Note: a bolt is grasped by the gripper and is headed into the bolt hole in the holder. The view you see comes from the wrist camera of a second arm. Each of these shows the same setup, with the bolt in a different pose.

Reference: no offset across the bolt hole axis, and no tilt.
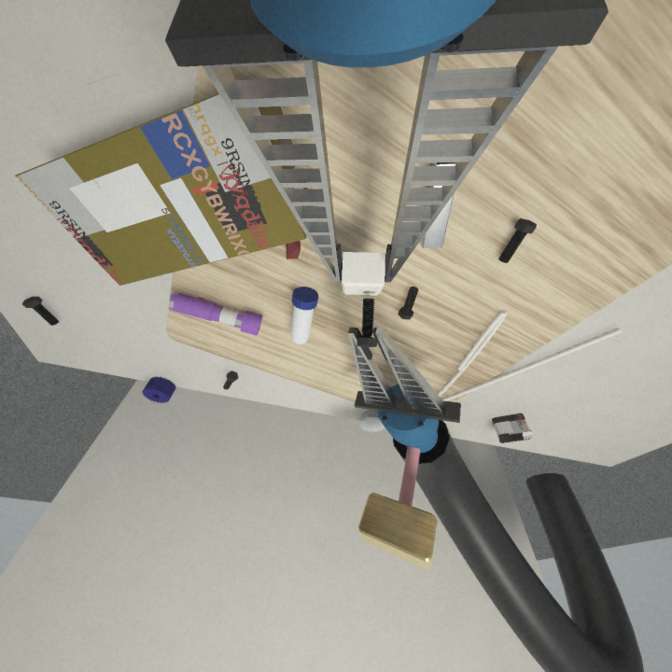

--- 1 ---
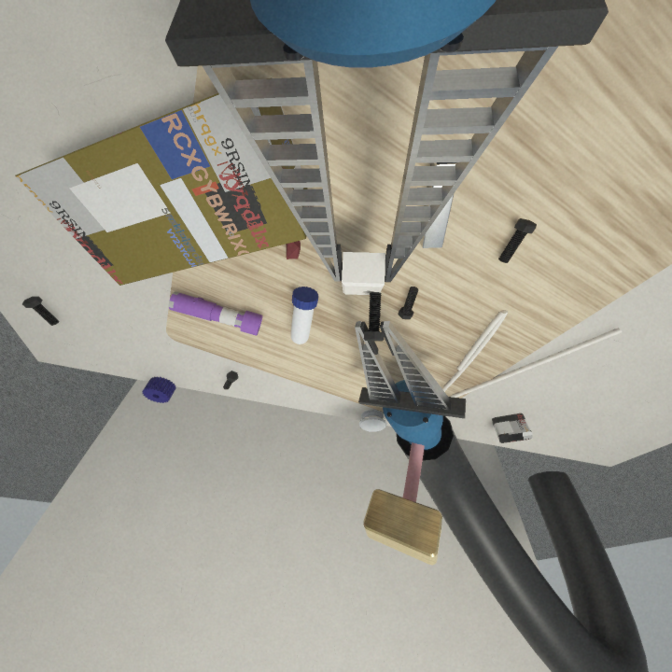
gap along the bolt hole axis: 0.5 mm

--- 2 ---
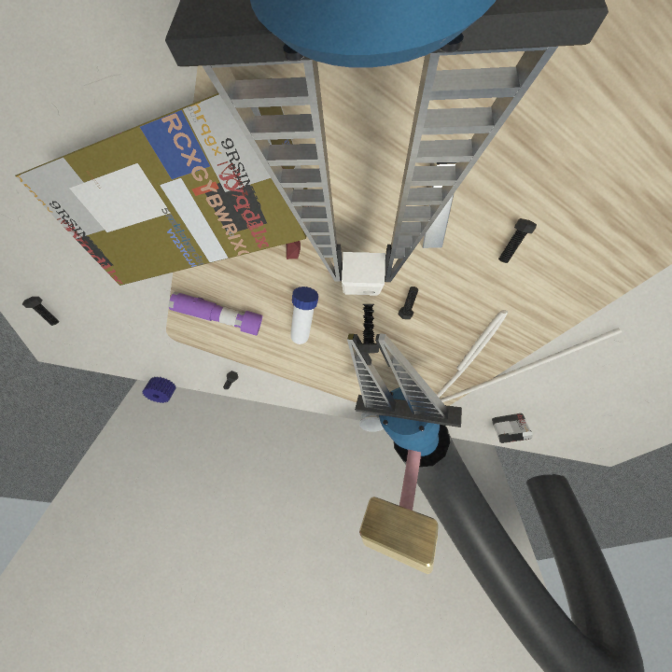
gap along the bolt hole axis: 8.3 mm

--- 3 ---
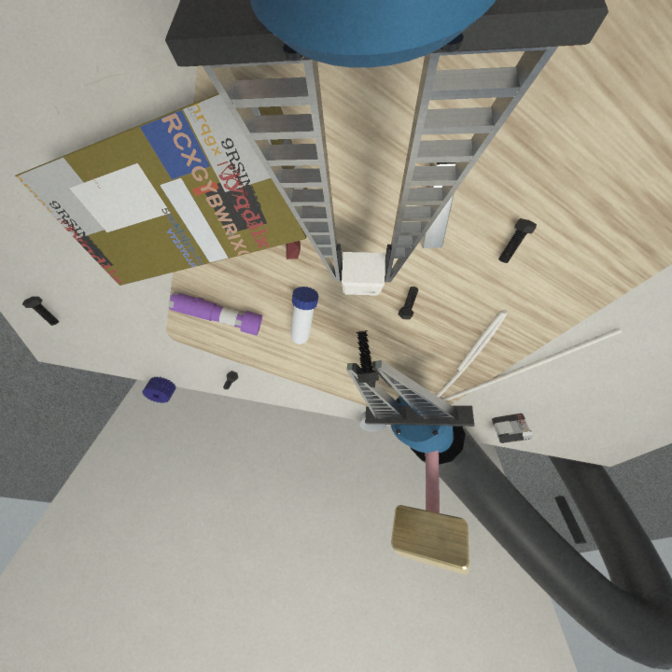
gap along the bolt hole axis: 26.2 mm

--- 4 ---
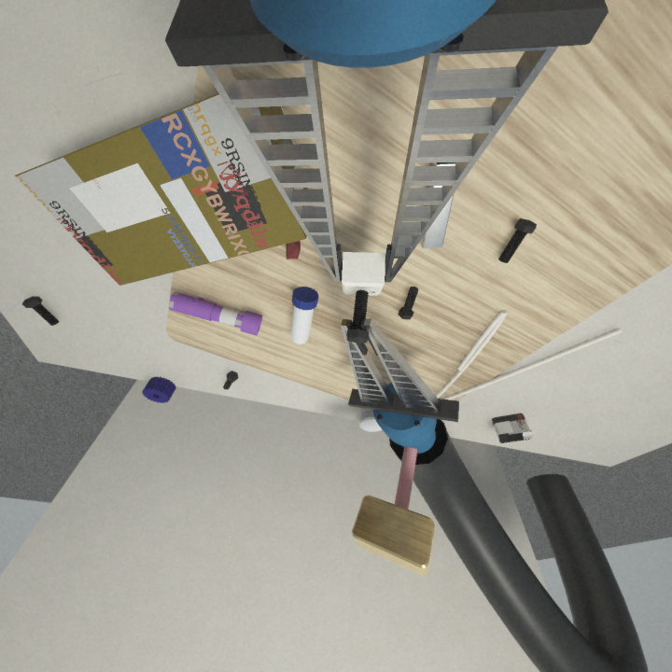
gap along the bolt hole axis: 2.2 mm

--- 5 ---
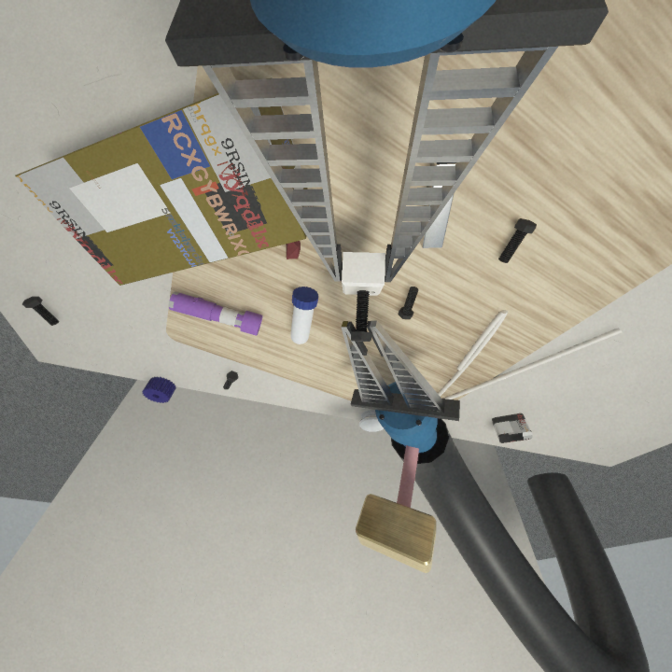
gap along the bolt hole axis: 1.5 mm

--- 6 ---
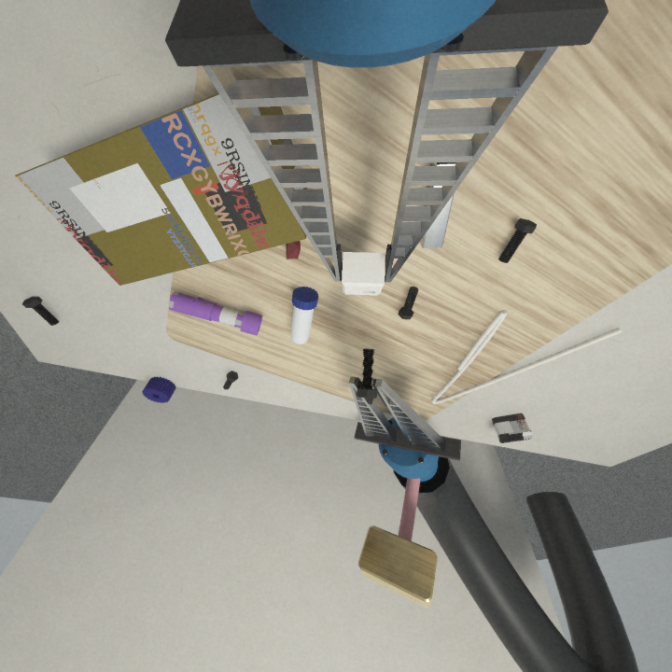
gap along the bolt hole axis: 37.0 mm

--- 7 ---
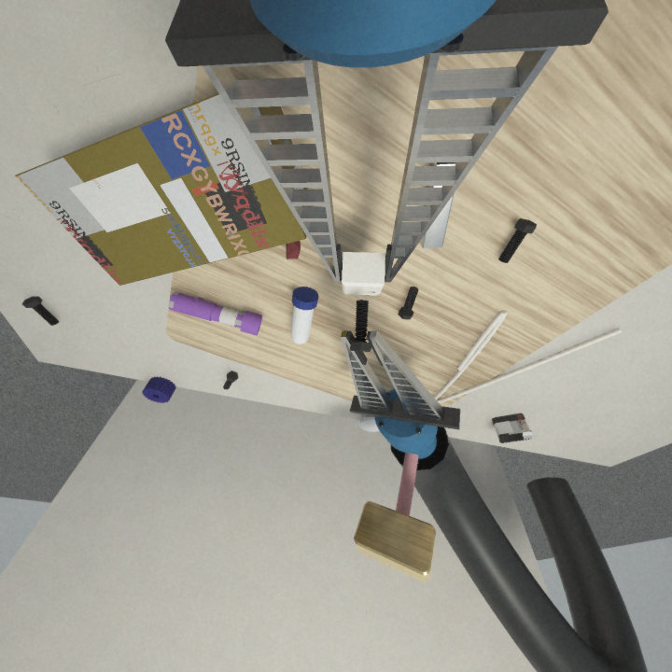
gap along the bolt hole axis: 7.8 mm
